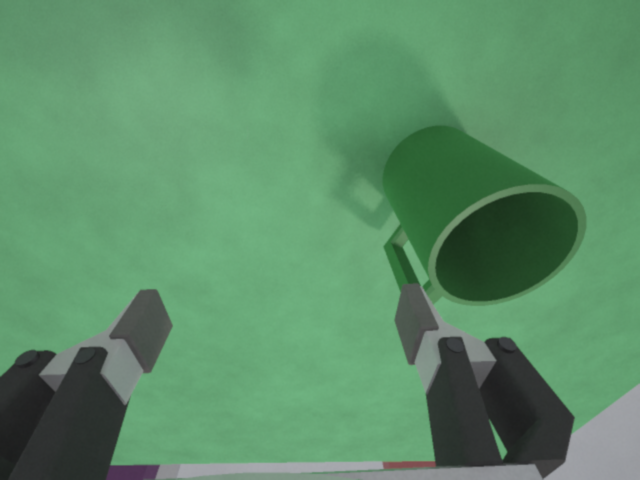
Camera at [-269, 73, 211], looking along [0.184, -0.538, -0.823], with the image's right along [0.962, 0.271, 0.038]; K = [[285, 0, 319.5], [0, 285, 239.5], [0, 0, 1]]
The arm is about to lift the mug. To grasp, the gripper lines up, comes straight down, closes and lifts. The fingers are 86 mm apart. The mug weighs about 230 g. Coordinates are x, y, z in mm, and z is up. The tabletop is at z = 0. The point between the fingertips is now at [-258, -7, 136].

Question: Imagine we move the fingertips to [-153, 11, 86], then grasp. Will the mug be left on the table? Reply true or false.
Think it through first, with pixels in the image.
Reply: Open fingertips: [406, 245] and [558, 243]
Their height above the table: 86 mm
Way in: clear.
The fingers overlap it by 18 mm from their tips.
Width at the pads: 72 mm
Once gripped, the pads press on it head-on.
Weight: about 230 g
Center of mass: [447, 208], 3 mm horizontally from the middle of where it's gripped
The pads can hold that.
Answer: false

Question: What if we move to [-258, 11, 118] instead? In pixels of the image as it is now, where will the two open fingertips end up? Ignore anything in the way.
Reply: [184, 241] and [404, 237]

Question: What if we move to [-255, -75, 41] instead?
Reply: [222, 273] and [333, 271]

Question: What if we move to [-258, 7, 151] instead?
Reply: [145, 315] and [429, 308]

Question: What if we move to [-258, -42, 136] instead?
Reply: [167, 361] and [365, 355]

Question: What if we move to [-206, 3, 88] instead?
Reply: [309, 240] and [470, 238]

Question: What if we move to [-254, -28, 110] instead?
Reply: [198, 296] and [373, 292]

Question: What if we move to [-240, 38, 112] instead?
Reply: [243, 182] and [473, 180]

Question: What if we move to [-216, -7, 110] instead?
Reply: [283, 279] and [462, 275]
